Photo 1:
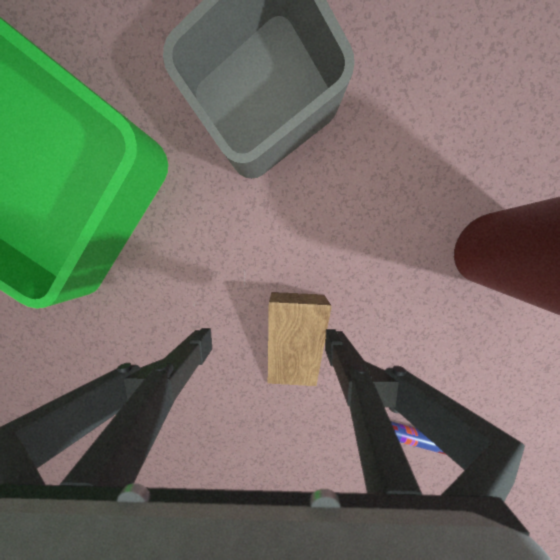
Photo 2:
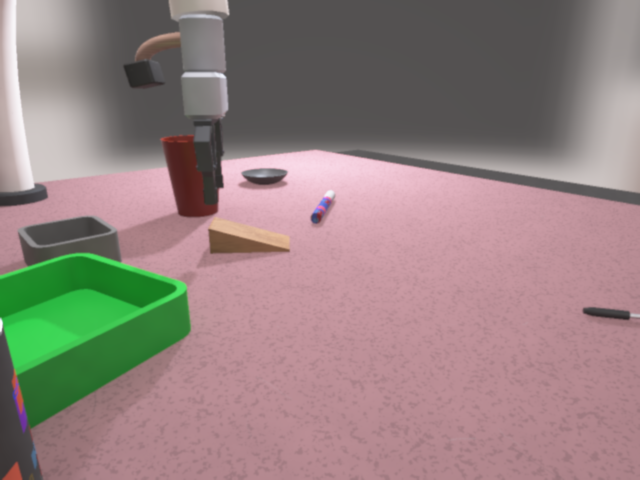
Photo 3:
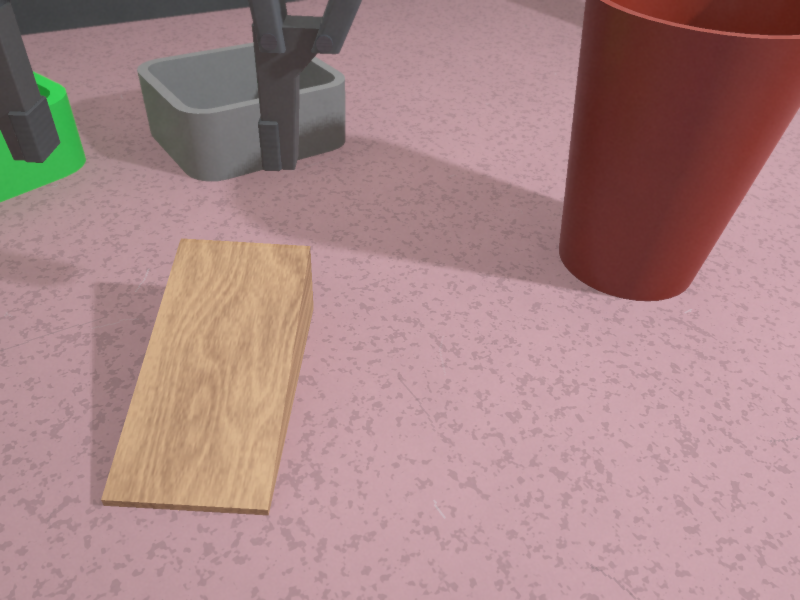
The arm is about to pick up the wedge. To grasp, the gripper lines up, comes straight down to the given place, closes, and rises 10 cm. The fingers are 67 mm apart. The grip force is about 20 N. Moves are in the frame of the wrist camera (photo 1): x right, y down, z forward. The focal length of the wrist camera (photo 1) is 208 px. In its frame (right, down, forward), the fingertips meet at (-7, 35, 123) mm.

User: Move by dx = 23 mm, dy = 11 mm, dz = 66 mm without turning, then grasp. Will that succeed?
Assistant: Yes.

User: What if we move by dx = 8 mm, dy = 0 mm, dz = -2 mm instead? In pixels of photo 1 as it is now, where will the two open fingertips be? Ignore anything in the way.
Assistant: (224, 339) and (340, 340)

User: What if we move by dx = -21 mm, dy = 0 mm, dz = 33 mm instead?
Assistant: (198, 326) and (287, 326)

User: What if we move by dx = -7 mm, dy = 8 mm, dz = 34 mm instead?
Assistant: (218, 335) and (306, 336)

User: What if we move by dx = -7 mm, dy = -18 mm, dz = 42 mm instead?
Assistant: (220, 300) and (304, 301)
